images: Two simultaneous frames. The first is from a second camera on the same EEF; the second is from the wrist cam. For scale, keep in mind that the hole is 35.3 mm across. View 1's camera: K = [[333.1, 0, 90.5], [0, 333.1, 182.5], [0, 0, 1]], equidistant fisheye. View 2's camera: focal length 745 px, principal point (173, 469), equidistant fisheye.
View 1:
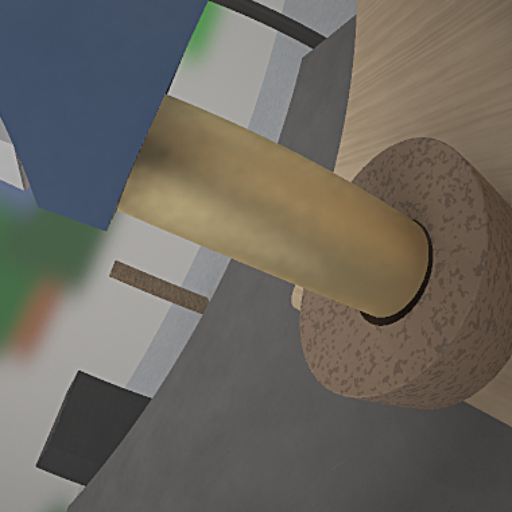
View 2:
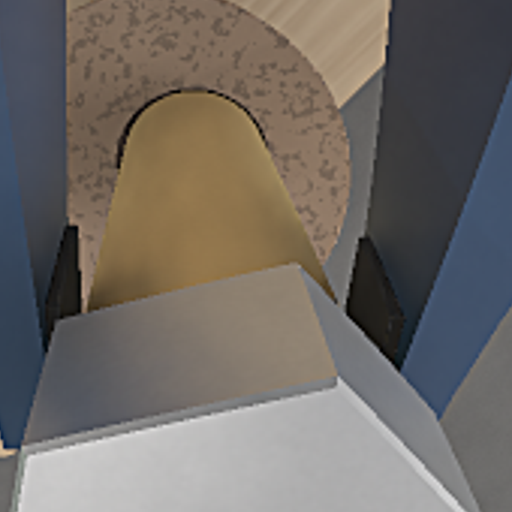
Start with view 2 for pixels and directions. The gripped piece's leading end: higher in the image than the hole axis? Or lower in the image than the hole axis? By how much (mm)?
Higher, 1.4 mm
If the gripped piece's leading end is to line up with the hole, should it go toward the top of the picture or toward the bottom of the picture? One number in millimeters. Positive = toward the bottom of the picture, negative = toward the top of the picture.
1.4
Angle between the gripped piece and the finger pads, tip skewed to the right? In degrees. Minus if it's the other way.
0
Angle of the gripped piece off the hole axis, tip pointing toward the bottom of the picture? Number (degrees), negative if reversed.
0
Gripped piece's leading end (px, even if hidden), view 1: (394, 269)
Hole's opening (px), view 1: (391, 271)
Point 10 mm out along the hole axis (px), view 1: (373, 261)
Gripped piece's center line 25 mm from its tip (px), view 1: (344, 243)
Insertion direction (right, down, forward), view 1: [0.91, 0.39, -0.14]
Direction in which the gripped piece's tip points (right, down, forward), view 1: [0.91, 0.39, -0.14]
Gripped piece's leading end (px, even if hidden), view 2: (194, 155)
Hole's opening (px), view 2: (192, 161)
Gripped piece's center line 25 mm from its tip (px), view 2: (197, 186)
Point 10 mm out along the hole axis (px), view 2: (193, 172)
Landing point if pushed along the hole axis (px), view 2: (194, 155)
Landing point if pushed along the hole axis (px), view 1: (394, 269)
